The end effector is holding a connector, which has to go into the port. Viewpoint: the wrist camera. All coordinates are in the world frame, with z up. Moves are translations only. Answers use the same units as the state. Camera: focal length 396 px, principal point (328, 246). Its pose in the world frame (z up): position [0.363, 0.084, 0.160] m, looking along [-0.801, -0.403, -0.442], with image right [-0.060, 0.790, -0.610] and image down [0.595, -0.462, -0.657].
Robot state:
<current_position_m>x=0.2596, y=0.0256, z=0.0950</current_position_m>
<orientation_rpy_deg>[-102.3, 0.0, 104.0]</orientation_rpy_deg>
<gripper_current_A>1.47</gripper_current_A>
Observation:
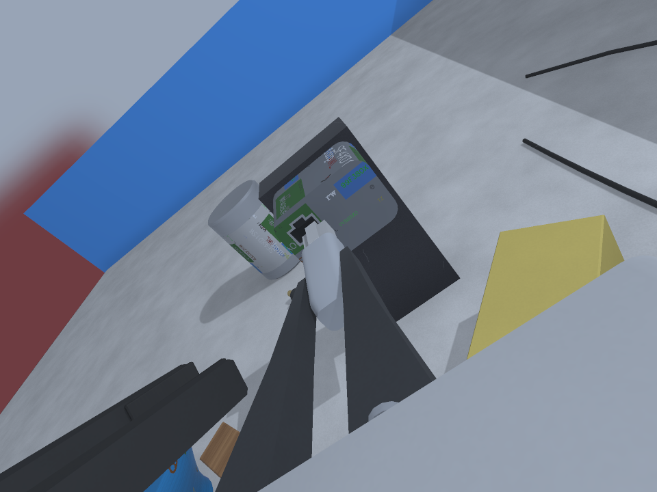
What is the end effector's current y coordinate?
0.0256
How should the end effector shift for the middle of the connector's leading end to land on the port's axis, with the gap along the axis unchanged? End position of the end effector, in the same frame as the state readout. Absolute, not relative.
x=0.2606, y=0.0214, z=0.0969
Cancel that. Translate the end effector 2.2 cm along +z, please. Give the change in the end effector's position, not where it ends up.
x=0.0000, y=0.0000, z=0.0220
